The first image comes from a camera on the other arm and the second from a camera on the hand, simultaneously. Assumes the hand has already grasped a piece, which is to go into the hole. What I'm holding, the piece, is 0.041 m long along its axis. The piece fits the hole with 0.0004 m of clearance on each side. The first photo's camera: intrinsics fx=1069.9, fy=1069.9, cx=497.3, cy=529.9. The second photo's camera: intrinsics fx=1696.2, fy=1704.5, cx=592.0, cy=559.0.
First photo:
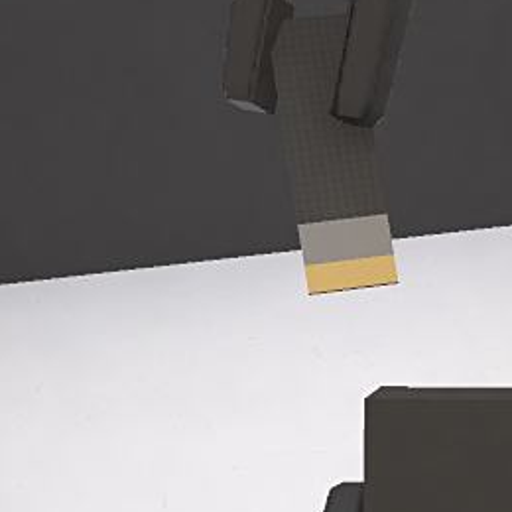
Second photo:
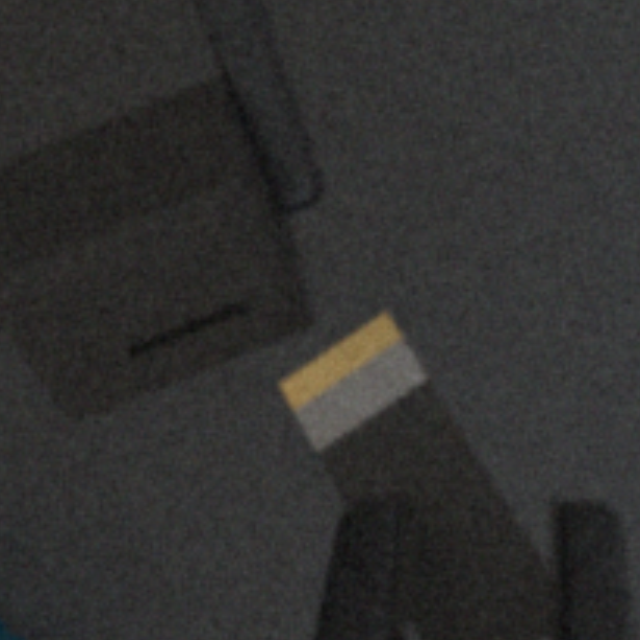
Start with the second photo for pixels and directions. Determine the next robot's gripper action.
Tilt the piece's tail end 12° left and 4° towards the camera, pivoting on its tip. Turn it 7° clockwise, as seen from its tail end. Move the piece 13.5 mm left and 5.8 mm away from the camera. Then push it straight in.

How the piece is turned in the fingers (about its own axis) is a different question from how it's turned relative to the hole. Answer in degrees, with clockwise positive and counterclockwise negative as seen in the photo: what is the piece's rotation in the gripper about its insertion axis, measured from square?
-23°

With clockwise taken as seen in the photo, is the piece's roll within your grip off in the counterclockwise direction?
Yes
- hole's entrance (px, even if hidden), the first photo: (459, 398)
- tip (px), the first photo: (353, 288)
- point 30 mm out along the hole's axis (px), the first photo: (461, 183)
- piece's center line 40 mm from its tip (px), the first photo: (310, 23)
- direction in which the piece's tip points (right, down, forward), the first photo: [0.17, 0.98, -0.13]
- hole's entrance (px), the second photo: (190, 330)
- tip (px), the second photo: (334, 350)
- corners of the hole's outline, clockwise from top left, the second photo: (128, 348), (245, 301), (251, 311), (135, 358)
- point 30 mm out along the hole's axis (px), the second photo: (221, 528)
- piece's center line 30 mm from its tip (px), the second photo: (460, 564)
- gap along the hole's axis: 14.7 mm
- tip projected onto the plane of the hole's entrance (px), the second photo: (312, 262)
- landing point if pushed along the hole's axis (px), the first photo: (352, 395)

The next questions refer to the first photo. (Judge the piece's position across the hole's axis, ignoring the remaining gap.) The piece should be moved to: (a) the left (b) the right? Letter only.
b

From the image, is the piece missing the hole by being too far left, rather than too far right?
Yes

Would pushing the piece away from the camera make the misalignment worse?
No

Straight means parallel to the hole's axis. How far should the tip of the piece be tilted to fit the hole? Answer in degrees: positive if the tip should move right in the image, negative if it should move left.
-10°

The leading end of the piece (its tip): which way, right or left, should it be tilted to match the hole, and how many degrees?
Left, 10°
